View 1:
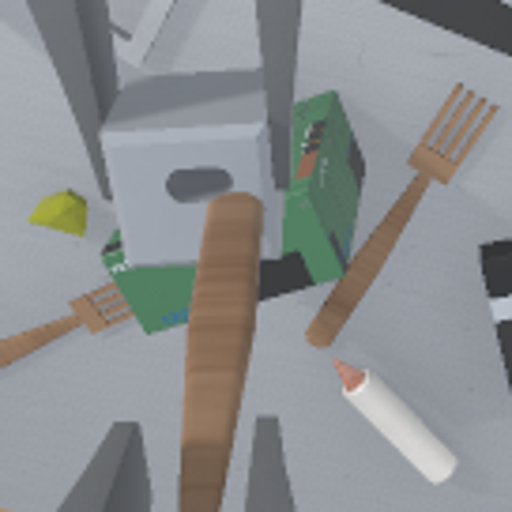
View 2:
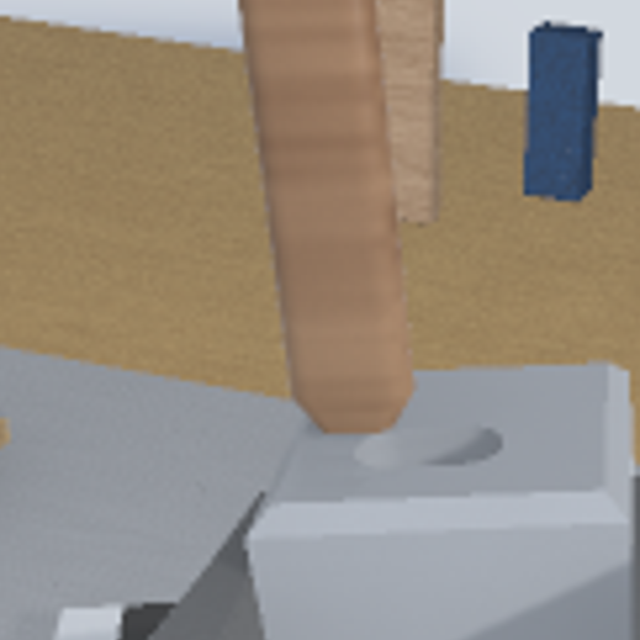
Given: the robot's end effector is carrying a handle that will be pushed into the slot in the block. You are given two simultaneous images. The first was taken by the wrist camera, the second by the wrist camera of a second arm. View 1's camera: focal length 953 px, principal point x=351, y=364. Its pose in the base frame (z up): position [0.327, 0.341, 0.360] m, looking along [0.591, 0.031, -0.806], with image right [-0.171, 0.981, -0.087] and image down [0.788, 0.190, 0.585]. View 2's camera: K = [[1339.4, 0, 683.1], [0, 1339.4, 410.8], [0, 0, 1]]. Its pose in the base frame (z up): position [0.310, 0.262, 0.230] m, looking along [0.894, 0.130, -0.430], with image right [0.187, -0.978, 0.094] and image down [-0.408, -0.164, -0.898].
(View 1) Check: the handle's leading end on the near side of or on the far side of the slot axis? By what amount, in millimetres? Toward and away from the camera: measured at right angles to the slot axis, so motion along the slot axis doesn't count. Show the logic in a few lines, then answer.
View 1: leading end at x=236, y=199, slot at x=199, y=185
View 2: leading end at x=357, y=427, slot at x=429, y=446
Let g be the gap along the axis, d the offset away from view 1's camera, and s the offset to the right in view 1
s ≈ 8.9 mm
In view 1 it looks 0.9 mm out along the axis: 0.42 g + 0.91 d - 0.04 s = 0.9
In view 2 it looks 3.1 mm out along the axis: 0.88 g + 0.41 d + 0.22 s = 3.1
Solving: g = 0.8 mm, d = 1.0 mm
=> far side, 1.0 mm

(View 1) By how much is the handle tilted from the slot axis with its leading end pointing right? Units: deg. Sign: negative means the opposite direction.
-1

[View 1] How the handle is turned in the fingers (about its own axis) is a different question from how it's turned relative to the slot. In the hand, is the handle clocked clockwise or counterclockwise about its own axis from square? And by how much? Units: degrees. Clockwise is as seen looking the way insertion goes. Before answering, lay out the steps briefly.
Across its leading end, its midline runs from x=219, y=199 to x=253, y=199
Square in the fingers, that would run from x=219, y=199 to x=253, y=199
So it's rolled about 0°
=> 0 degrees

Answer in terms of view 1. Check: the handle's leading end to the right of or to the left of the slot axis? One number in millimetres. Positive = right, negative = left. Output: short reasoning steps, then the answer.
Leading end at x=236, y=199, slot at x=199, y=185
Gap along the axis ≈ 0.8 mm
Pushed straight in, it lands at x=237, y=198
Its miss has a component of 39.1 px right
Scale that way ≈ 4.4 px/mm
Offset = 39.1 / 4.4 = 8.9 mm
=> +8.9

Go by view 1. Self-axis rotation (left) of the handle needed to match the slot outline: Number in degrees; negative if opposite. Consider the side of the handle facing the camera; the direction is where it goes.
+2

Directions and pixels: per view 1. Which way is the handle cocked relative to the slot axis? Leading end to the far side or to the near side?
near side

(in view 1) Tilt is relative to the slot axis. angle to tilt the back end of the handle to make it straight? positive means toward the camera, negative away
+6°
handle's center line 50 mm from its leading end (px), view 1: x=220, y=334
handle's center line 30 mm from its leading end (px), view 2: x=324, y=147
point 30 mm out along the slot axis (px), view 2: x=393, y=170
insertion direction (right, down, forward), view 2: [0.03, 0.89, 0.46]
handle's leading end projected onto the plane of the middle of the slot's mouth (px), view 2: x=358, y=433

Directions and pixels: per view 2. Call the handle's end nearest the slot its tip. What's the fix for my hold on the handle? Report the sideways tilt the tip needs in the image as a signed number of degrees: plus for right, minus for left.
2°

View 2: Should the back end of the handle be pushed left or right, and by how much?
Left, 2°
